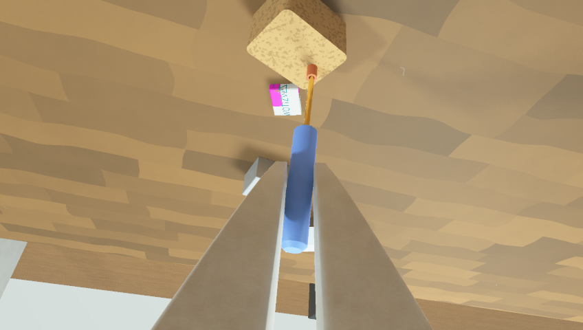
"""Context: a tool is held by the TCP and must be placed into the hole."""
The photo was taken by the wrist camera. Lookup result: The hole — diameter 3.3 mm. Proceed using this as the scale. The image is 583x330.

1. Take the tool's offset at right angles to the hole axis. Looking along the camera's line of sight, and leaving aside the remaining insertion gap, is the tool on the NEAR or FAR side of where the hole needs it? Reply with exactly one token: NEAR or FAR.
NEAR
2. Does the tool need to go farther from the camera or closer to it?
Farther from the camera, by 3 mm.
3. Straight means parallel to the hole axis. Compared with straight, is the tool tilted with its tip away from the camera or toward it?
It's tilted with its tip toward the camera.
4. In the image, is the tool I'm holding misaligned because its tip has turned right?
Yes
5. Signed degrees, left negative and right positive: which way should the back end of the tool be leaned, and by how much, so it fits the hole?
+2°
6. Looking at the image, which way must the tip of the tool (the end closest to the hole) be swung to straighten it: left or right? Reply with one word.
left
